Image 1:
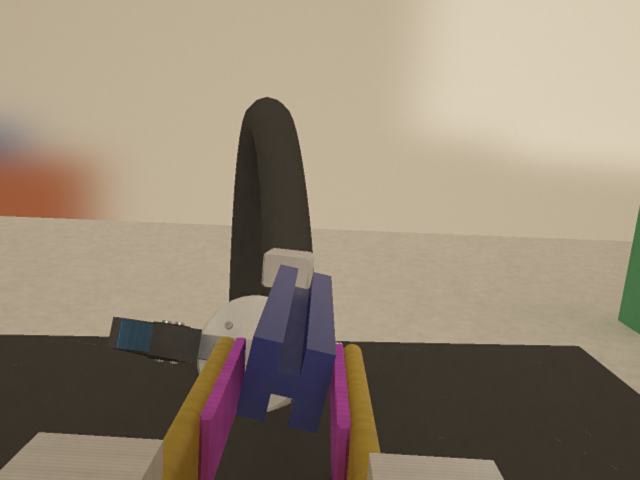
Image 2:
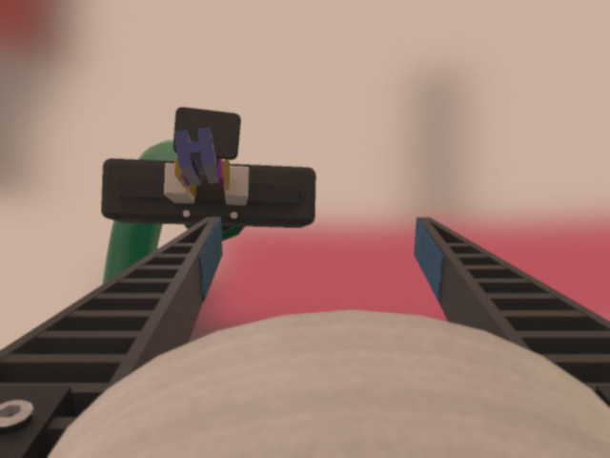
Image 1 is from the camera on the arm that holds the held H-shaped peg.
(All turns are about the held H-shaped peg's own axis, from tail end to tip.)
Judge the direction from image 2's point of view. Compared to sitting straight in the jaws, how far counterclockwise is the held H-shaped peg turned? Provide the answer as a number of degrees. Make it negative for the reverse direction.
10
